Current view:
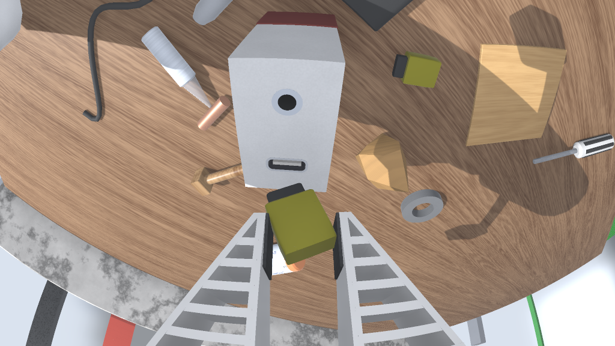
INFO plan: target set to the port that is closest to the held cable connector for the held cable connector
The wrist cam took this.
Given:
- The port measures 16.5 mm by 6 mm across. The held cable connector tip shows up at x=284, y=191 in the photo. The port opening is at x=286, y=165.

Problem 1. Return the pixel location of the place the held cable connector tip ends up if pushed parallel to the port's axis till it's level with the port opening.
x=286, y=171
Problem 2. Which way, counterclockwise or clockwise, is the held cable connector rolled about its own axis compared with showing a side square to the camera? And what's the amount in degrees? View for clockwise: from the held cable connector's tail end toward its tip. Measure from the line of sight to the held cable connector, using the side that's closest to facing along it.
clockwise, 10°
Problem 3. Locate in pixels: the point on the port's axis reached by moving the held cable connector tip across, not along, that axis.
x=284, y=184
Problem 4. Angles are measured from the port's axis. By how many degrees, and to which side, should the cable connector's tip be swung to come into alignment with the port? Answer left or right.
25 degrees, right
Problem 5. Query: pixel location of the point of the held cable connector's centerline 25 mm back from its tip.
x=306, y=240
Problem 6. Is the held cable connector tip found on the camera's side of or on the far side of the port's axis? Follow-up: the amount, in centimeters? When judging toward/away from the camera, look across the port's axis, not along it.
far side, 0.40 cm
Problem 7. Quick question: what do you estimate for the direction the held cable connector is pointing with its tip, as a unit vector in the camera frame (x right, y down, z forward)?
[-0.38, -0.69, 0.61]
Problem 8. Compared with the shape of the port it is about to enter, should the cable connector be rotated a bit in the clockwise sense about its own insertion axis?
Yes
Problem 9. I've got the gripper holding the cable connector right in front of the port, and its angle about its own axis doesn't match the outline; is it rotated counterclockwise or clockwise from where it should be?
It's rotated 4° counterclockwise from where it should be.
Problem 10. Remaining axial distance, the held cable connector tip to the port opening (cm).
1.16 cm
